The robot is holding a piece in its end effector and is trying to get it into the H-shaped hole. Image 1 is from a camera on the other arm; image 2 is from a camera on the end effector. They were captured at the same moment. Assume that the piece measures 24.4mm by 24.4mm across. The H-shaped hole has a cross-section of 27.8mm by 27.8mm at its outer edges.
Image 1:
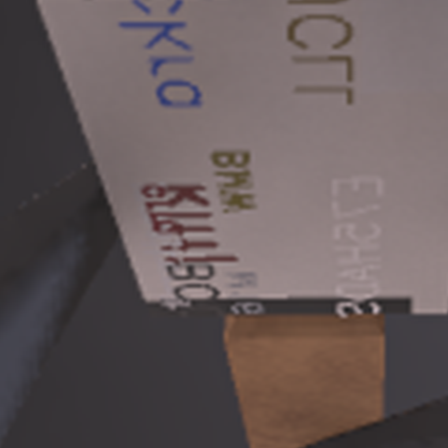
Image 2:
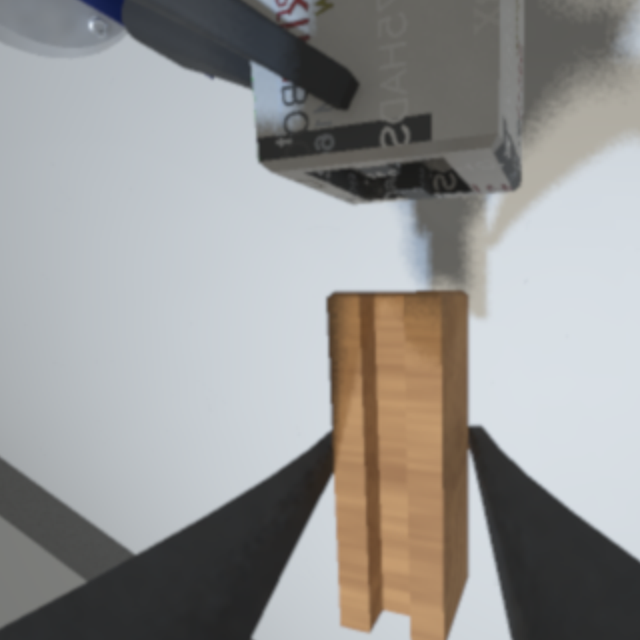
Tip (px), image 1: [306, 259]
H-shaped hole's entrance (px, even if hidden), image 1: [310, 177]
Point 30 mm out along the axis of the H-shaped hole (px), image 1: [318, 283]
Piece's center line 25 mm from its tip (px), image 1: [313, 331]
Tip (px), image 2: [403, 290]
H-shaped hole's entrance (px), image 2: [397, 183]
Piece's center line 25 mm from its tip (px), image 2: [405, 400]
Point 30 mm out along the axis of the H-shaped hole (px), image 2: [400, 324]
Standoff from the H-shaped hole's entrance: 22.5 mm
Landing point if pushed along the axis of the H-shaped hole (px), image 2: [400, 184]
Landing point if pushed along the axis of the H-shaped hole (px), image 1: [299, 176]

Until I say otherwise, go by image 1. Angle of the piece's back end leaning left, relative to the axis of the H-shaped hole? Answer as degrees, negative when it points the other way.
0.0

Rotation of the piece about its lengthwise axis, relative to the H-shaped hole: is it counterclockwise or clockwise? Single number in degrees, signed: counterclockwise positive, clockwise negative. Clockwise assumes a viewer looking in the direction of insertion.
0.0

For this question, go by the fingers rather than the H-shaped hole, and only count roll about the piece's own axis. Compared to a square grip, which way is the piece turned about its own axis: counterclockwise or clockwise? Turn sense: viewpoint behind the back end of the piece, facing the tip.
Counterclockwise

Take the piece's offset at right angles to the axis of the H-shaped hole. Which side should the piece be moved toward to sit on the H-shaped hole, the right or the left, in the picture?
right
